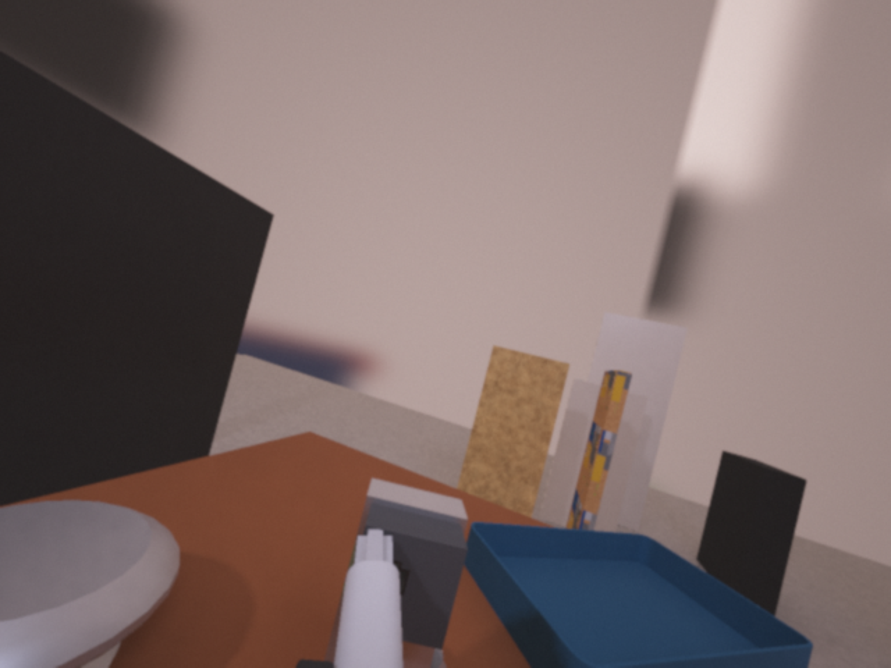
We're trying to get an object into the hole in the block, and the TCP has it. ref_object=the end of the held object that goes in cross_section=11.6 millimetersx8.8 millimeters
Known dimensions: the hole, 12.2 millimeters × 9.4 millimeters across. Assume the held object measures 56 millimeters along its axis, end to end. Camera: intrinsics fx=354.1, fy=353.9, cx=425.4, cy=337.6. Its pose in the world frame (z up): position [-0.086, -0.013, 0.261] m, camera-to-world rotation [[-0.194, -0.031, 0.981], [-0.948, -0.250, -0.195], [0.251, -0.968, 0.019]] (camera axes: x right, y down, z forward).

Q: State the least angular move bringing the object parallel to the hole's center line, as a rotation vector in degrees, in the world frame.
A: [1, 7, -6]
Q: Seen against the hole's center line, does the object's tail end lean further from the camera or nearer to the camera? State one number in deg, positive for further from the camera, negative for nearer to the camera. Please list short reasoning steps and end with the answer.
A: If it were straight, the object would be seen about 30° from end-on
It's seen about 38° from end-on
Its tail end leans 38 - 30 = 8° further from the camera, so its leading end points nearer to the camera
So: +8
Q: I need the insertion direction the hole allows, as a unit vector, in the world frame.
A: [0.99, -0.16, 0.00]
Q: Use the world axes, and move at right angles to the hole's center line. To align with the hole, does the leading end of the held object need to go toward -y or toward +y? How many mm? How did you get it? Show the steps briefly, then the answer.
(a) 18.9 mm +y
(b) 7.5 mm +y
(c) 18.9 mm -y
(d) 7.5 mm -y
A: Move to the right ≈ 6.1 mm, along [-0.16, -0.98, 0.12]
Move further from the camera ≈ 12.7 mm, along [-0.02, -0.12, -0.99]
y: 6.1 × -0.98 + 12.7 × -0.12 = -7.5 mm
So: d
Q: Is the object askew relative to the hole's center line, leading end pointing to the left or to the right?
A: left
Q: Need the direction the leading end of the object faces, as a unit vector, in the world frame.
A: [0.99, -0.05, 0.13]
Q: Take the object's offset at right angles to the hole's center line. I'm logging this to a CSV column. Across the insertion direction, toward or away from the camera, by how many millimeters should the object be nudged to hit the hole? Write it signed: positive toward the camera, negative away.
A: -12.7
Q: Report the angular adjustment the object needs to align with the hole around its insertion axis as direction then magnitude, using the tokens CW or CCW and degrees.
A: CW 10
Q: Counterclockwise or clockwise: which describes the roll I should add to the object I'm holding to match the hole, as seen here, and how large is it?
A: Clockwise, 10°.
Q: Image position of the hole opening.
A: (387, 578)
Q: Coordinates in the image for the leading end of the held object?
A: (374, 543)
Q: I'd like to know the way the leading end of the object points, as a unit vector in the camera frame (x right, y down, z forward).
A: [-0.11, -0.14, 0.98]
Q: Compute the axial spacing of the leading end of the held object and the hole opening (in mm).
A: 2.3
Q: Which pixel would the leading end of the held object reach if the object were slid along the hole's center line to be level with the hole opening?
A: (375, 540)
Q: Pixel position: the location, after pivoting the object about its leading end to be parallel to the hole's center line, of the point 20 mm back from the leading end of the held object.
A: (367, 583)
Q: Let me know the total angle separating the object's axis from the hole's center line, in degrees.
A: 10
